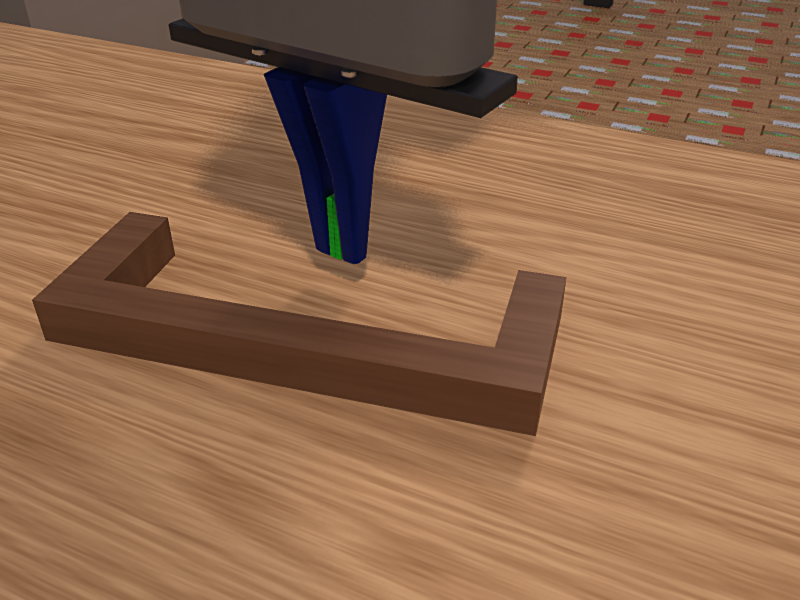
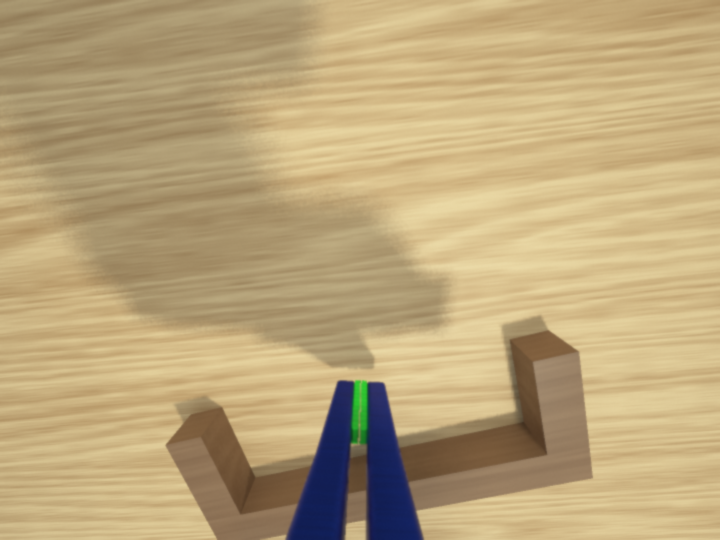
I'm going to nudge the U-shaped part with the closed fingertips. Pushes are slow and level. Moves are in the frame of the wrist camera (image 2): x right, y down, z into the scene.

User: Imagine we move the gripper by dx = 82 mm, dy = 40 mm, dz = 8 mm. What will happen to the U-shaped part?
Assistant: It slides, and turns clockwise by about 10° (seen from above).
